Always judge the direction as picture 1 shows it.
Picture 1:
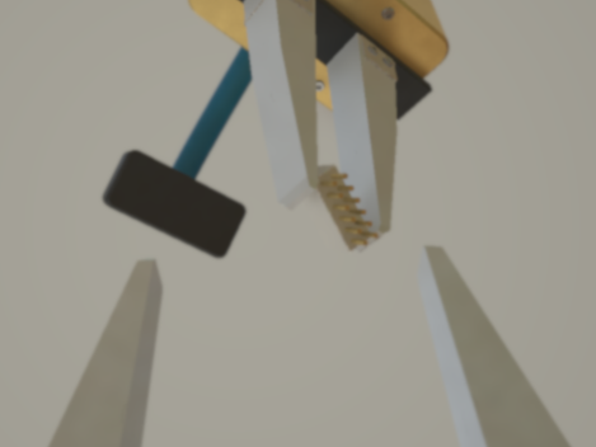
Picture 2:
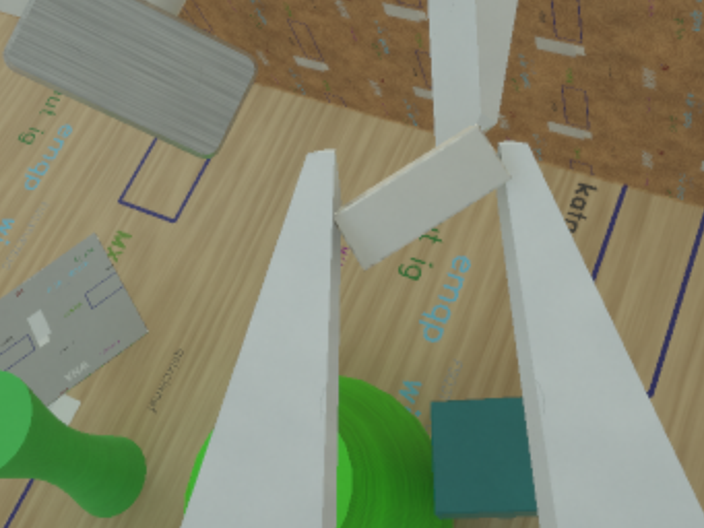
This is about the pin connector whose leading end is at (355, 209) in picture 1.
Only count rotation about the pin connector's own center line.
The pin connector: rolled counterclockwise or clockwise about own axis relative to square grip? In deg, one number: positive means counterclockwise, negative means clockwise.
-30
